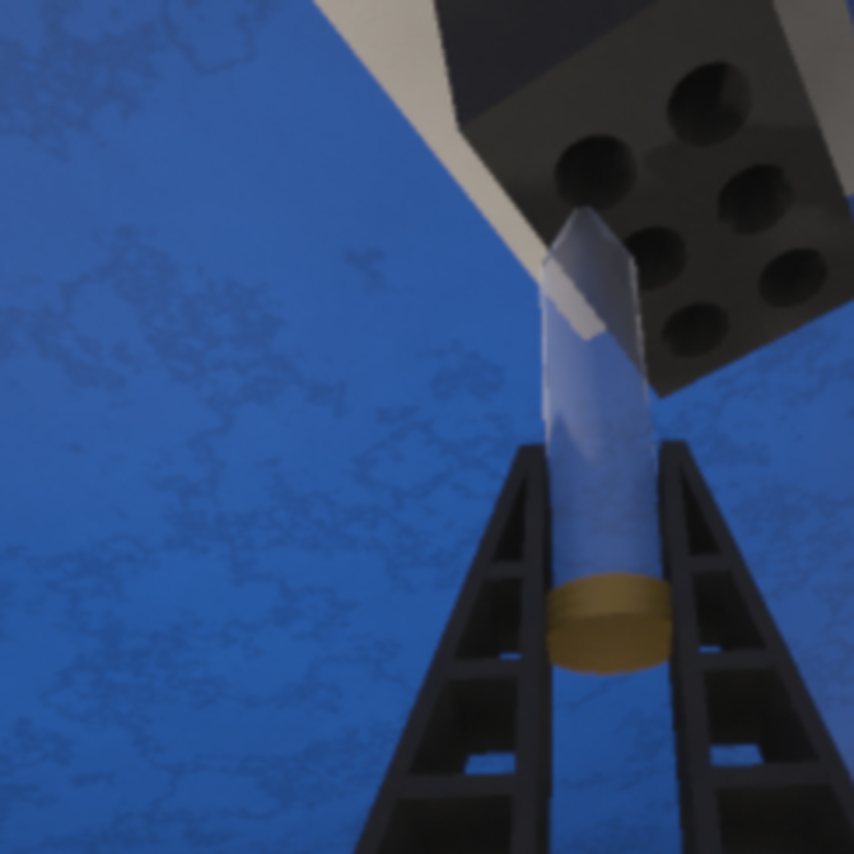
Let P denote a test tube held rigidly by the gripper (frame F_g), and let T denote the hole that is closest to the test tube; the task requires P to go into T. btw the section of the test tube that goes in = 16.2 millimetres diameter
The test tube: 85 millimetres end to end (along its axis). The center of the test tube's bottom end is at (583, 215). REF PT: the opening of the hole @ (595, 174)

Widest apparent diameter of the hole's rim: 86 px
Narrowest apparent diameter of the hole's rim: 74 px
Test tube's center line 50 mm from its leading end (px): (599, 437)
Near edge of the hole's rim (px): (584, 137)
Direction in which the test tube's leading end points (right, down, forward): [-0.06, -0.84, 0.54]
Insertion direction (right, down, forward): [-0.19, -0.77, 0.60]
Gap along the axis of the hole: 17 mm
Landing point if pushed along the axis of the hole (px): (567, 163)
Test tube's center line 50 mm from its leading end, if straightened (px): (644, 412)
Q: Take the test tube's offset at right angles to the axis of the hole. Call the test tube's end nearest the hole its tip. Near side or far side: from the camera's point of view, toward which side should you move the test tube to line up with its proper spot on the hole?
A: Far side
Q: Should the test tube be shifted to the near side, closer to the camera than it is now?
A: No
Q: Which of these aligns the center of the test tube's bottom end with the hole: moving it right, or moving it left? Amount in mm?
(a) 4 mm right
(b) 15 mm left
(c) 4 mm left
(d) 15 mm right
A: a
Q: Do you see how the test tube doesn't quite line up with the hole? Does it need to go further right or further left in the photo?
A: It needs to go further right.
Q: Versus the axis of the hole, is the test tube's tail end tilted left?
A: Yes
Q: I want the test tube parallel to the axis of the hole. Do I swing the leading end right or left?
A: Left
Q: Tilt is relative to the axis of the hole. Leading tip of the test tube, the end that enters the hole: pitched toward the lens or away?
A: Toward the lens
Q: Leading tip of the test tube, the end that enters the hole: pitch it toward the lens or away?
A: Away
